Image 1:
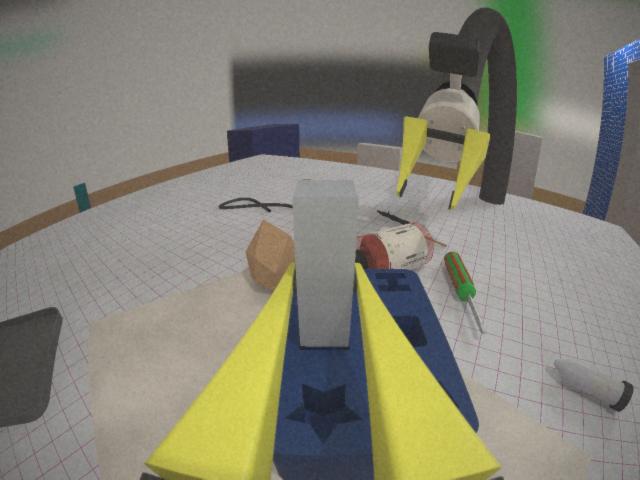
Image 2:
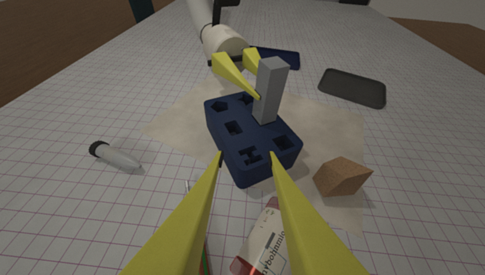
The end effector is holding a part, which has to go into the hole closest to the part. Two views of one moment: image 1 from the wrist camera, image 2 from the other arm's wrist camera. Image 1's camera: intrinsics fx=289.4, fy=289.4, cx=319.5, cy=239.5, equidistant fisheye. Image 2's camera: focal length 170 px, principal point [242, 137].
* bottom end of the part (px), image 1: [324, 330]
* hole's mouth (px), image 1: [324, 332]
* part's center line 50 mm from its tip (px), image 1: [325, 255]
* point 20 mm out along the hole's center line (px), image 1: [324, 306]
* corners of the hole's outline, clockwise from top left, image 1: [302, 316], [347, 316], [350, 350], [298, 349]
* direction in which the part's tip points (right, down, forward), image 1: [0.00, 0.89, 0.45]
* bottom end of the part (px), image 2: [263, 117]
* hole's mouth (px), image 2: [263, 118]
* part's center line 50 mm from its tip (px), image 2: [269, 88]
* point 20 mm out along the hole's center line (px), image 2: [265, 108]
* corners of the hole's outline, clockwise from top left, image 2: [250, 115], [266, 110], [276, 121], [260, 127]
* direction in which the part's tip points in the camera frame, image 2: [-0.05, 0.66, 0.75]
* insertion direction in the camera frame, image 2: [-0.05, 0.66, 0.75]
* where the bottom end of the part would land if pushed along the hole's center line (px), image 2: [263, 118]
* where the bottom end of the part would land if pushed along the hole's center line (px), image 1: [324, 332]
